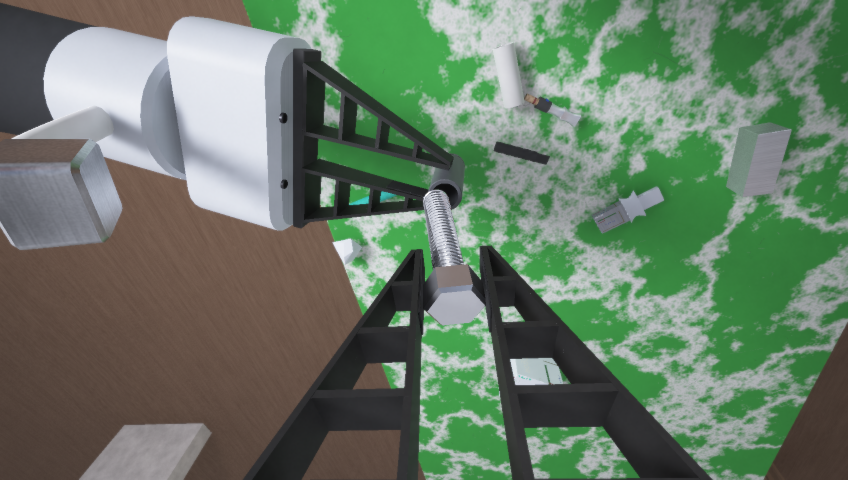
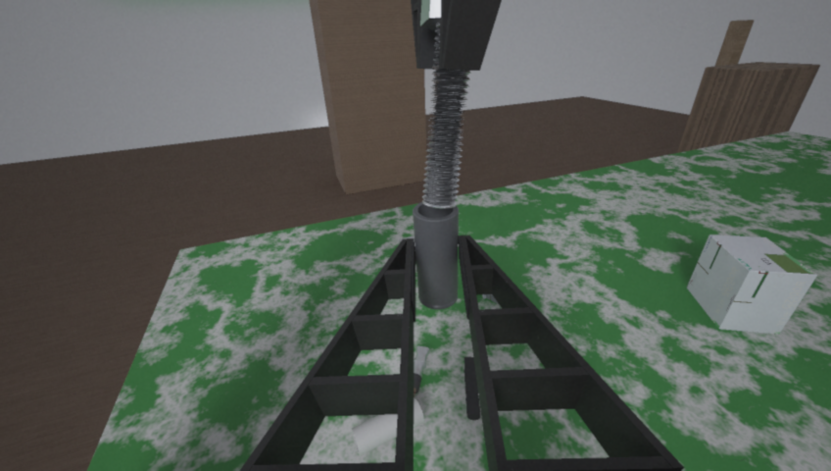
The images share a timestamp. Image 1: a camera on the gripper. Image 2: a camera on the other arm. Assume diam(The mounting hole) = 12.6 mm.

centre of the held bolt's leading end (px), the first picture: (435, 199)
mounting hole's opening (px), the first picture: (444, 195)
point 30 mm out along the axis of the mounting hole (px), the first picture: (438, 226)
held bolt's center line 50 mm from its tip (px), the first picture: (450, 277)
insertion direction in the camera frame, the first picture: [0.14, -0.49, 0.86]
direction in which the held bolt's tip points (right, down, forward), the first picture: [-0.07, -0.63, 0.77]
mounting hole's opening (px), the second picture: (435, 209)
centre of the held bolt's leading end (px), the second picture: (439, 204)
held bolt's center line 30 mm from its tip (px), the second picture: (447, 110)
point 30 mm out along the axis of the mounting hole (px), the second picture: (433, 123)
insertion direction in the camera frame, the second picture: [0.06, 0.85, 0.52]
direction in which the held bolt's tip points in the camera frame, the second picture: [-0.07, 0.95, 0.31]
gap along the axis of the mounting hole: 4 mm
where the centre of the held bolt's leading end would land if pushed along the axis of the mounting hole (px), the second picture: (439, 214)
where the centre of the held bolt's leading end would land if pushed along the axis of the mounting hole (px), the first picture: (436, 196)
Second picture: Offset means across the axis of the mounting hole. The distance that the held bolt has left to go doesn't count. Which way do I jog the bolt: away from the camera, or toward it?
away
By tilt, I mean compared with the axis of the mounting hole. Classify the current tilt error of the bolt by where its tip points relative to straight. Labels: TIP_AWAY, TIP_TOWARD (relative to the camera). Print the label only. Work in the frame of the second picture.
TIP_TOWARD
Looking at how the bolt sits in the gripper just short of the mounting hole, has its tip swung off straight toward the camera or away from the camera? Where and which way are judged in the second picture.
Its tip has swung 14° toward the camera.
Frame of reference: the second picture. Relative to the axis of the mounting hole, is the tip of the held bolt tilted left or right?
left
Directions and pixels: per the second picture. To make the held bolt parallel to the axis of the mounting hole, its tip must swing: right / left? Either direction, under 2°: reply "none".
right
